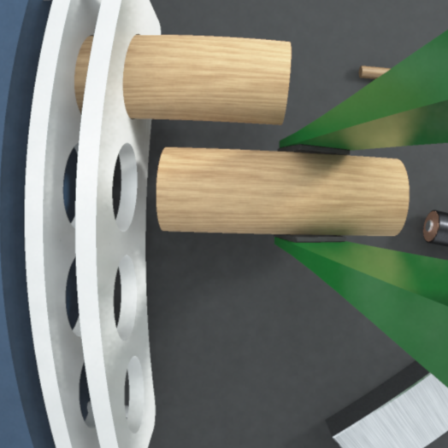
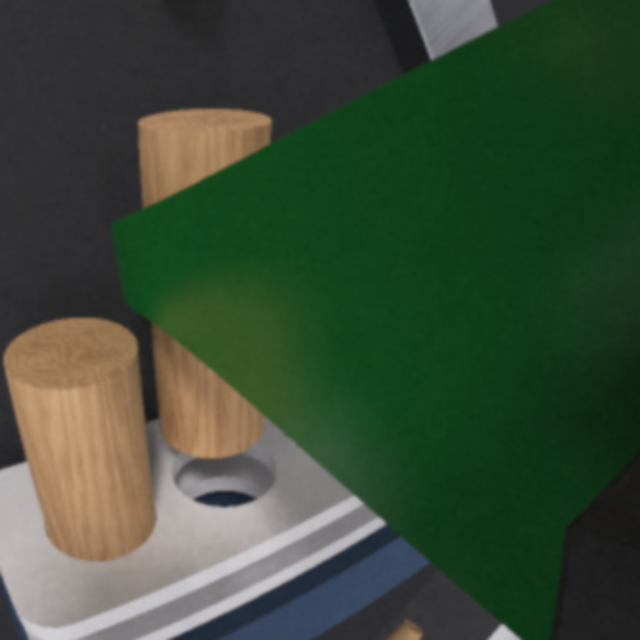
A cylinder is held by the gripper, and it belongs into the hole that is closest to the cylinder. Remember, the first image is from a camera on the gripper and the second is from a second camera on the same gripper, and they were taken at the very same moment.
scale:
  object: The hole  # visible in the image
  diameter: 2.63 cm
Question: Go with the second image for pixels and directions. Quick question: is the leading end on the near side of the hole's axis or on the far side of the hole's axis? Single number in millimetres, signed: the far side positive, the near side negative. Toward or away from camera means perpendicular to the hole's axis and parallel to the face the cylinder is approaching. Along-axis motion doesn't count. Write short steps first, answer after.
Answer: The second image: leading end at (212, 423), hole at (224, 469)
The first image: leading end at (165, 189), hole at (125, 187)
Let g be the gap along the axis, d the offset away from the second image's camera, and s the offset to the right in the second image
s ≈ -2.8 mm
In the second image it looks 11.5 mm out along the axis: 0.73 g + 0.68 d + 0.01 s = 11.5
In the first image it looks 12.3 mm out along the axis: 0.96 g + 0.25 d - 0.14 s = 12.3
Solving: g = 11.1 mm, d = 5.0 mm
Final answer: 5.0
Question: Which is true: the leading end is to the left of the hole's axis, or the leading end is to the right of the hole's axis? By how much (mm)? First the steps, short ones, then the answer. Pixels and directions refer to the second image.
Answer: Leading end at (212, 423), hole at (224, 469)
Gap along the axis ≈ 11.2 mm
Pushed straight in, it lands at (213, 456)
Its miss has a component of 11.0 px left
Scale that way ≈ 3.97 px/mm
Offset = 11.0 / 3.97 = 2.8 mm
Final answer: left, 2.8 mm
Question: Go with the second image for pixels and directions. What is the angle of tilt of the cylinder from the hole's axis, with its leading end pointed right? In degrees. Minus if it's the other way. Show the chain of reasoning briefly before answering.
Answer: Leading end at (212, 423)
50 mm back along its center line: (206, 231)
If it were straight, that would be at (208, 230)
The difference has a component of 1.9 px left
At about 4.87 px/mm, that's 1.9 / 4.87 = 0.4 mm
Its tail end leans asin(0.4 / 50) = 0° that way
Final answer: 0
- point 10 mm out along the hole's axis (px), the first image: (157, 188)
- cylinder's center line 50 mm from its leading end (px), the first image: (325, 194)
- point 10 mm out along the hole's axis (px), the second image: (224, 439)
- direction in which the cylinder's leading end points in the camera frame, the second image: [0.00, 0.91, 0.42]
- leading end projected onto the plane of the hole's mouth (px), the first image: (130, 187)
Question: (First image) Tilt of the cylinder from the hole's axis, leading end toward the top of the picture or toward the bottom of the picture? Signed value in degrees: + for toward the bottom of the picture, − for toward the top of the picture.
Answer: 1
